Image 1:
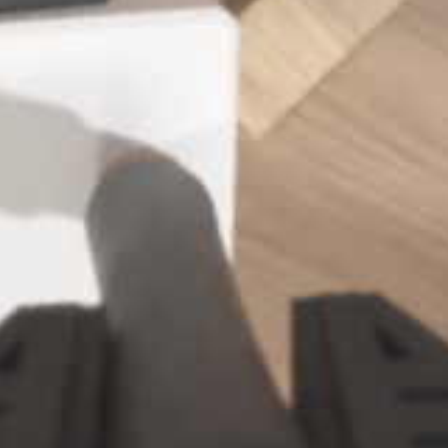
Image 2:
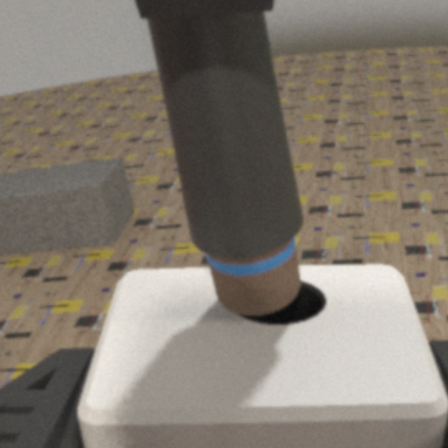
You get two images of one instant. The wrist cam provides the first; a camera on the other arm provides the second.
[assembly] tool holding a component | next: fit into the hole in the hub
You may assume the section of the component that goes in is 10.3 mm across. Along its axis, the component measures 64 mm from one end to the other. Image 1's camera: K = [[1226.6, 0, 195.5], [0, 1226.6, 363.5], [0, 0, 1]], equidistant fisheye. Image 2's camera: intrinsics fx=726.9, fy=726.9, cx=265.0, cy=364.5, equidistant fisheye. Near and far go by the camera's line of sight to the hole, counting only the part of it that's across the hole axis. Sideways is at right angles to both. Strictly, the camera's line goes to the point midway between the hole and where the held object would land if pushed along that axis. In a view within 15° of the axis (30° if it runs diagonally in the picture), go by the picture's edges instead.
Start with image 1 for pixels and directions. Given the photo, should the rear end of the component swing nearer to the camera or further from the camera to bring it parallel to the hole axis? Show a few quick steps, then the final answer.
If it were straight, the component would be seen about 28° from end-on
It's seen about 18° from end-on
Its rear end leans 28 - 18 = 10° nearer to the camera, so its leading end points further from the camera
Answer: further
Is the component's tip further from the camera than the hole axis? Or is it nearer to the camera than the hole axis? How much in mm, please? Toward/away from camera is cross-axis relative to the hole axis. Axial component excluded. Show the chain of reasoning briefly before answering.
Image 1: leading end at (144, 195), hole at (142, 208)
Image 2: leading end at (258, 289), hole at (278, 300)
Let g be the gap along the axis, d the offset away from image 1's camera, and s the offset to the right in image 1
s ≈ 0.8 mm
In image 1 it looks -1.2 mm out along the axis: 0.48 g + 0.88 d - 0.01 s = -1.2
In image 2 it looks 1.3 mm out along the axis: 0.87 g + 0.22 d + 0.44 s = 1.3
Solving: g = 1.7 mm, d = -2.3 mm
Answer: nearer, 2.3 mm
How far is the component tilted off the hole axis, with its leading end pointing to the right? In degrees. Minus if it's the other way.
5
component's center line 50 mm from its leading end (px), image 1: (197, 420)
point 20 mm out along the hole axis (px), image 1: (191, 300)
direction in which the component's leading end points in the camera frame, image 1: [-0.11, -0.42, 0.90]
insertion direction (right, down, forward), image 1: [-0.26, -0.53, 0.81]
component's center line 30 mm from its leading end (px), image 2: (213, 52)
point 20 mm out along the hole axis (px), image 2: (277, 142)
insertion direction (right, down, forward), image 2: [0.01, 0.82, 0.57]
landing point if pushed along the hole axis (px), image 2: (259, 301)
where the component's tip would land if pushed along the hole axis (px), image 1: (140, 188)
